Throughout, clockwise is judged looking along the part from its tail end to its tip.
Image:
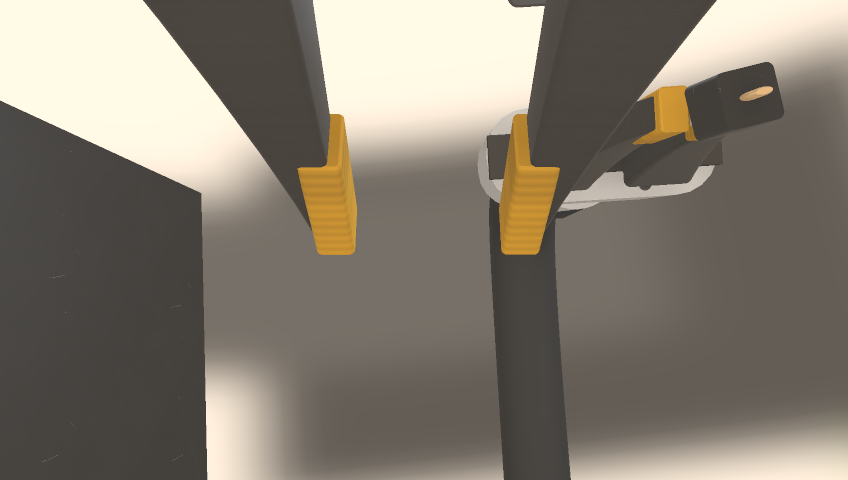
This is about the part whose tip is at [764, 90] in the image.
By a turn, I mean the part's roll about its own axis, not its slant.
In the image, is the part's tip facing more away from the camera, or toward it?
toward

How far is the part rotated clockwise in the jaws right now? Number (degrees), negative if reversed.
10
